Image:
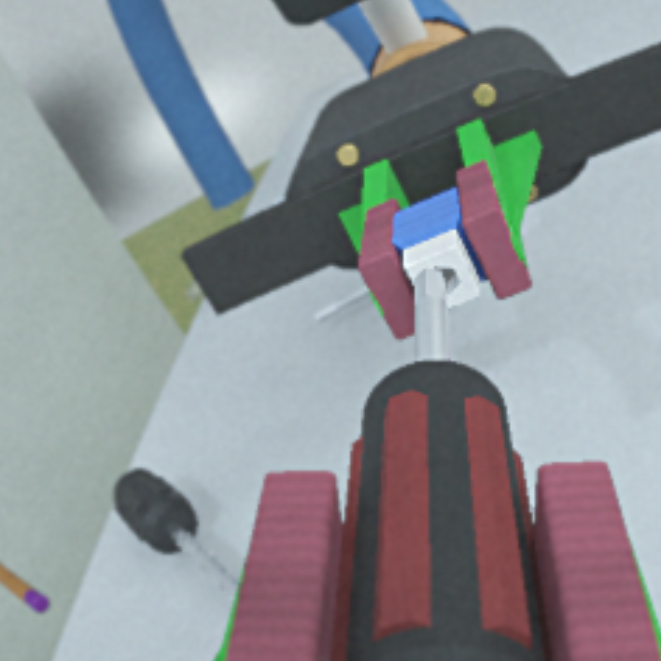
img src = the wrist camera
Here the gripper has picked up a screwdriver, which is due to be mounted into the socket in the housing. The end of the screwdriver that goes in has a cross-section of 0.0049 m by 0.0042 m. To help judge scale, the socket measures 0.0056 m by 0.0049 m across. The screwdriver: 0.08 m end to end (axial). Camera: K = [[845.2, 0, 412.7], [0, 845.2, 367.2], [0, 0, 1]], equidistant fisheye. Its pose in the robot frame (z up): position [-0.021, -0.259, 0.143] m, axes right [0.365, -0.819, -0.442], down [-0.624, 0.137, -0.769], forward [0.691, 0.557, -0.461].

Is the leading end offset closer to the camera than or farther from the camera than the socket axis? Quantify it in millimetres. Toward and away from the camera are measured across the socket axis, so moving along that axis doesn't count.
4.3 mm closer
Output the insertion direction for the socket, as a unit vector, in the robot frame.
[0.92, 0.40, 0.00]
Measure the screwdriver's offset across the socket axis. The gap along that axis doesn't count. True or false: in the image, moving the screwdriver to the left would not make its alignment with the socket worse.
False
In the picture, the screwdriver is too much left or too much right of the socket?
Too much left
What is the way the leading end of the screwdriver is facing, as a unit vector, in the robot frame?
[0.92, 0.40, 0.01]
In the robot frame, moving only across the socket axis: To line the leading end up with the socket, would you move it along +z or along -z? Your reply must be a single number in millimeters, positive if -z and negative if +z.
+4.7
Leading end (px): (430, 280)
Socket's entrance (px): (443, 282)
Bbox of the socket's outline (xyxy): [426, 267, 459, 295]
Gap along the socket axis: 8.2 mm
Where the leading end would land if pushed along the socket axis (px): (429, 258)
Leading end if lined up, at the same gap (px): (444, 304)
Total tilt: 0°
